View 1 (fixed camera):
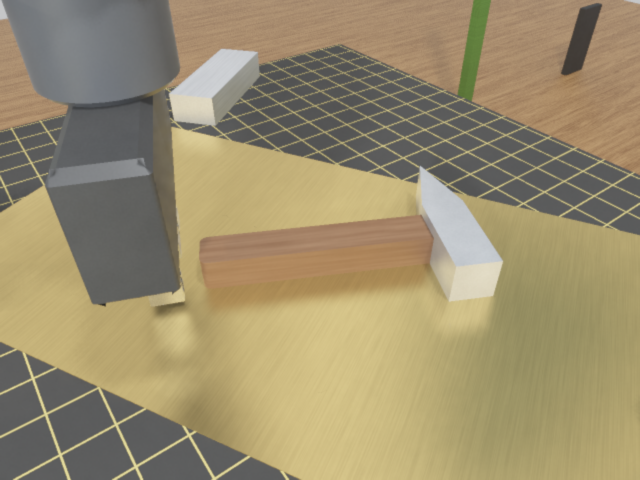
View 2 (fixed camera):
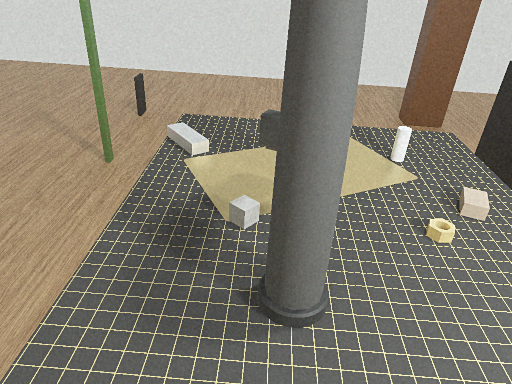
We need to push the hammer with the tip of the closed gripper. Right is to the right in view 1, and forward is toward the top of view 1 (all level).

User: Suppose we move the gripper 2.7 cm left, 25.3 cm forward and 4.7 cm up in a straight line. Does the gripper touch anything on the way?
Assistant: No
